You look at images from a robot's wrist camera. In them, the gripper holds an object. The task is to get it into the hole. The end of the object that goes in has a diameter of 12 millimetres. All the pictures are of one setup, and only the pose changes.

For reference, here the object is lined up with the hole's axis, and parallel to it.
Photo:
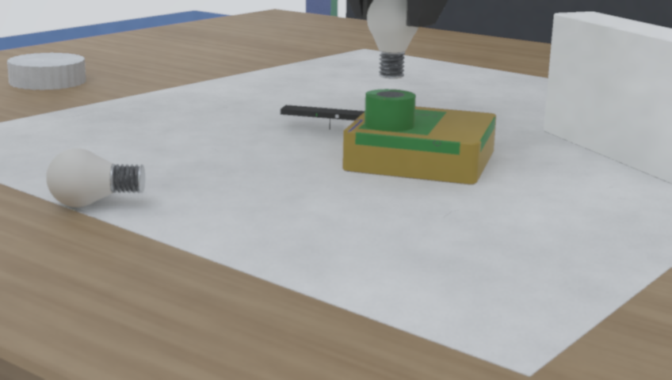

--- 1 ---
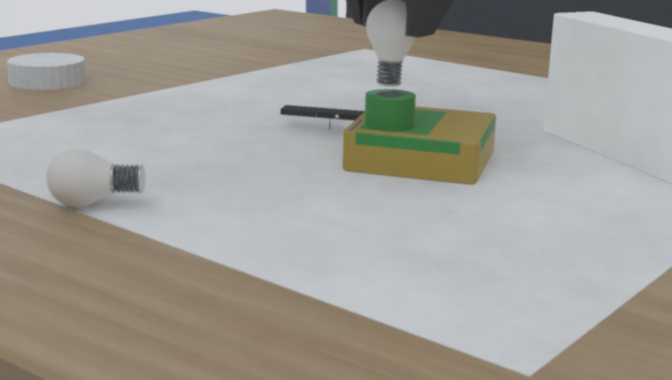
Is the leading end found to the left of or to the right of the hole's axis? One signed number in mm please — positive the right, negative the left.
-1.2

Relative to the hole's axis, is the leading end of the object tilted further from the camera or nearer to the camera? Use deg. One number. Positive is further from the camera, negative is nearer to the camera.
1.7

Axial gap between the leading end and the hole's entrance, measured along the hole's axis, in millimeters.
4.6 mm
